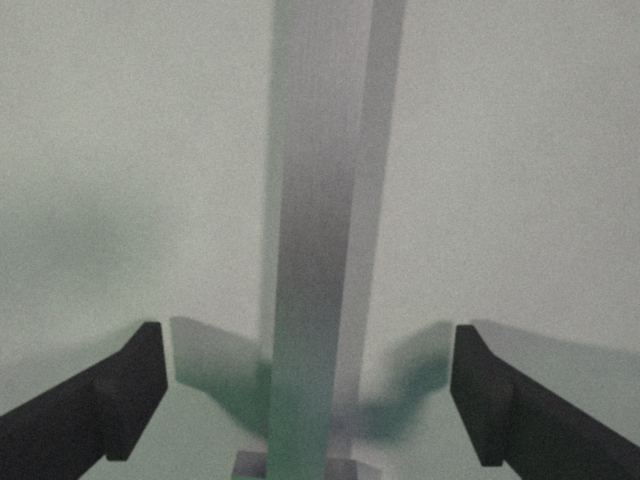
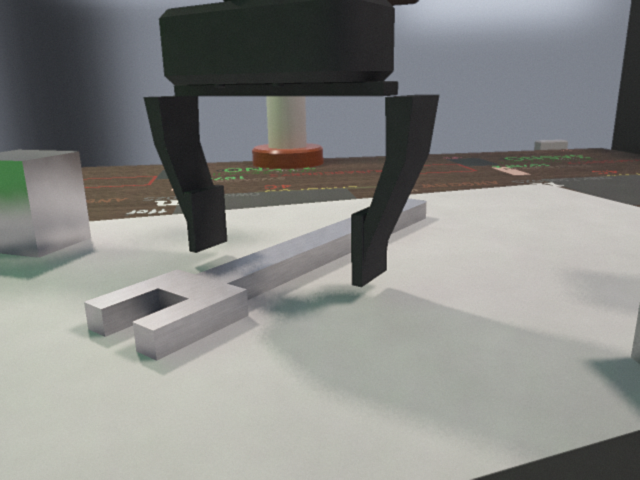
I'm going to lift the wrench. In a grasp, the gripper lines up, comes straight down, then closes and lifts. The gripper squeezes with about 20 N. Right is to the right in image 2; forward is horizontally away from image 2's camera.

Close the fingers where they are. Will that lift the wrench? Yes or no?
Yes
